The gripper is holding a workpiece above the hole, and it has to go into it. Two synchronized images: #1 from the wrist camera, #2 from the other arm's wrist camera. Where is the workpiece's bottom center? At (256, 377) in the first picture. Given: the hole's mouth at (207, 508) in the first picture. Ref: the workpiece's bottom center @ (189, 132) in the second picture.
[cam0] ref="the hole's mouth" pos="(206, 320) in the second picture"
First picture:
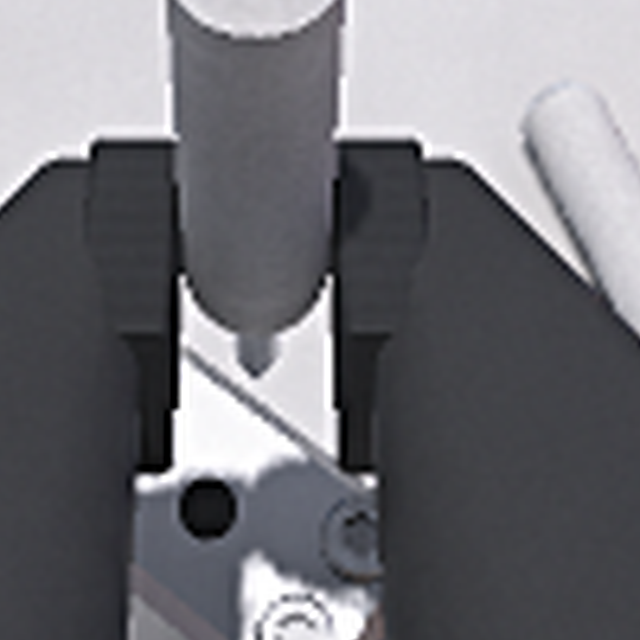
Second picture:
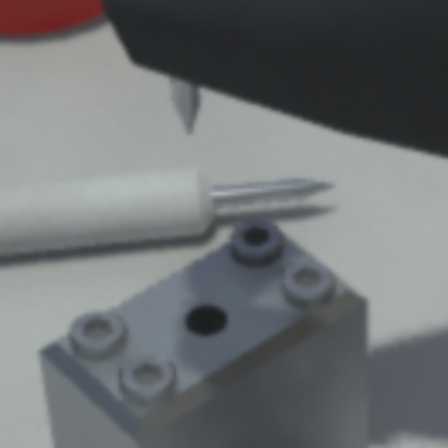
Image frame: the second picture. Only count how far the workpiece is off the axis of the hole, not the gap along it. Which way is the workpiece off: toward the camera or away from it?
Away from the camera, 5 mm.

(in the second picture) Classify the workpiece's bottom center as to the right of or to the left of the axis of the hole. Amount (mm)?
0 mm
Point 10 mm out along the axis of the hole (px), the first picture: (205, 468)
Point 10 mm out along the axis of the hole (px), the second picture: (201, 260)
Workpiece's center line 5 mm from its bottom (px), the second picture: (186, 98)
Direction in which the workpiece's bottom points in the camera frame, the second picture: [0.01, 0.71, 0.70]
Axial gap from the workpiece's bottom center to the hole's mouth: 26 mm
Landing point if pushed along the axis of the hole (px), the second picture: (202, 293)
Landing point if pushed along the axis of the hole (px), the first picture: (256, 488)

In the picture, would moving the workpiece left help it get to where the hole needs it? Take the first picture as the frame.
Yes

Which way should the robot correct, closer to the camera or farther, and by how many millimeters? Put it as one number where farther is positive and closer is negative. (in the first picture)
-1 mm

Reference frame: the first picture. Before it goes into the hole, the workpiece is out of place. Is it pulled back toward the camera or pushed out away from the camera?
Pushed out
